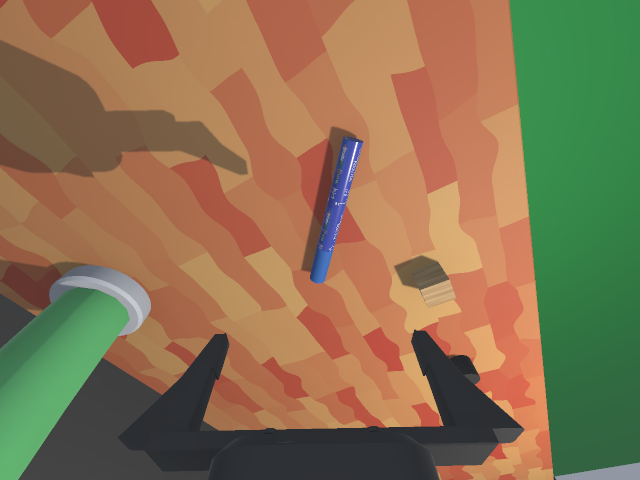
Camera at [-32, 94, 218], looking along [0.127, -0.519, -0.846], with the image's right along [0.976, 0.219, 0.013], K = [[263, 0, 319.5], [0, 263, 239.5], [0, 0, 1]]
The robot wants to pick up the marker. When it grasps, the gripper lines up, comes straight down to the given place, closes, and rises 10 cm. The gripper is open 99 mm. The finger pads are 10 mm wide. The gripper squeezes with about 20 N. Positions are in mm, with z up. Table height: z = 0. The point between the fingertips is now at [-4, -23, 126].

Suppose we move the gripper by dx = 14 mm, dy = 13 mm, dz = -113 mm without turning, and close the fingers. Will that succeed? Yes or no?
No

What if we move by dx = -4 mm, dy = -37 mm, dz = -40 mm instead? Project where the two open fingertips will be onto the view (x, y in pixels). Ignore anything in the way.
[236, 323] and [370, 321]

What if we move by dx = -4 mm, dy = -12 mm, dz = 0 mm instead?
[220, 351] and [397, 347]
